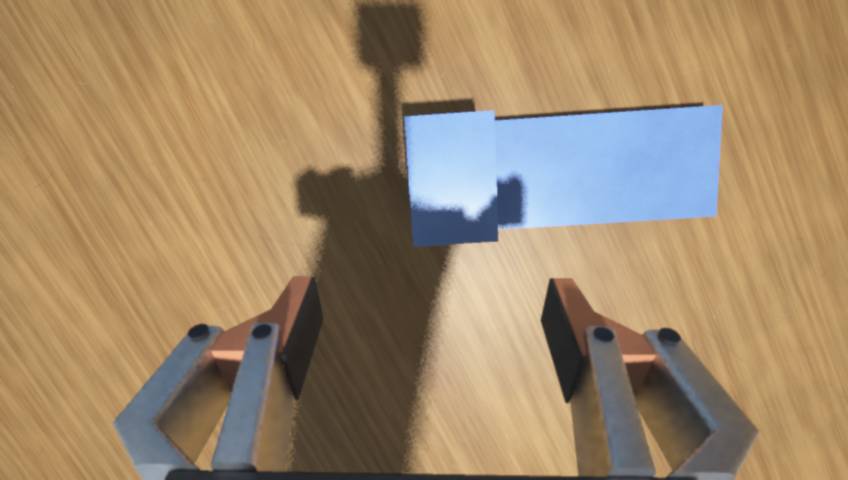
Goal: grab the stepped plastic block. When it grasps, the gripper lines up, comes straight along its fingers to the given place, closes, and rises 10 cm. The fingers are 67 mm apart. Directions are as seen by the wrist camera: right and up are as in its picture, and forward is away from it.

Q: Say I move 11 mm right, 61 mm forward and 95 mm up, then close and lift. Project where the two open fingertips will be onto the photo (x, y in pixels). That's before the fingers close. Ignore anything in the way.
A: (378, 68) and (527, 68)

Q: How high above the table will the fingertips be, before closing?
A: 49 mm

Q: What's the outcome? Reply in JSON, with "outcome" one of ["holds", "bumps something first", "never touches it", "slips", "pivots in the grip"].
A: {"outcome": "never touches it"}

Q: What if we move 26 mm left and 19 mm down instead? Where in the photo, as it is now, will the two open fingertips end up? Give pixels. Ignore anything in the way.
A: (232, 360) and (455, 363)

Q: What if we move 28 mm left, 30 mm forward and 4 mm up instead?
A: (266, 275) and (445, 276)

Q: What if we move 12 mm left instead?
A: (278, 298) and (502, 299)

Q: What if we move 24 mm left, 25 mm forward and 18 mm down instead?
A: (270, 338) and (455, 340)
